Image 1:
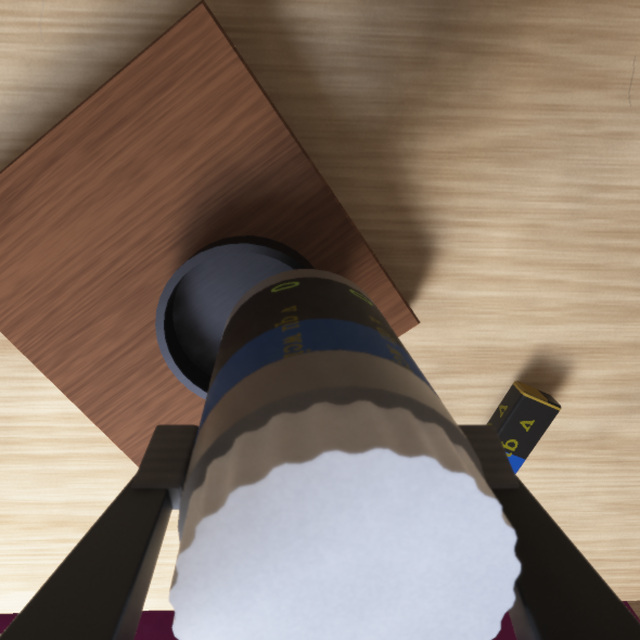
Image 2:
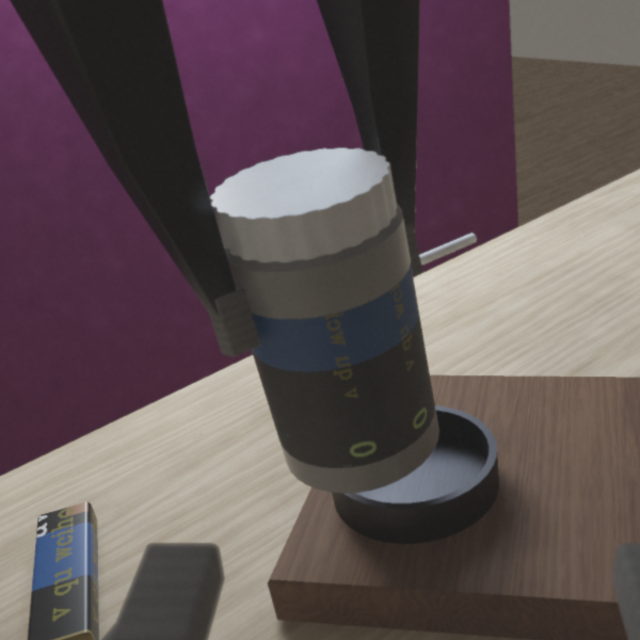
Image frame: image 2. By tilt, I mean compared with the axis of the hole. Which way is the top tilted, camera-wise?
Toward the camera.
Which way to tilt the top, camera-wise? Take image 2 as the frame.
Away from the camera.
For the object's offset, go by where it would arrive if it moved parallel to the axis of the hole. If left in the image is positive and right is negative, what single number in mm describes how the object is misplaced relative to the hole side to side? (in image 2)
+16 mm
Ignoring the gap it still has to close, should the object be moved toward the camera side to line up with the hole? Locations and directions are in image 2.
No
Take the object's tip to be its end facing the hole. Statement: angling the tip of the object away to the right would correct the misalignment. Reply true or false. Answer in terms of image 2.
false
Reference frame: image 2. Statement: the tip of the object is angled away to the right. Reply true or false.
true
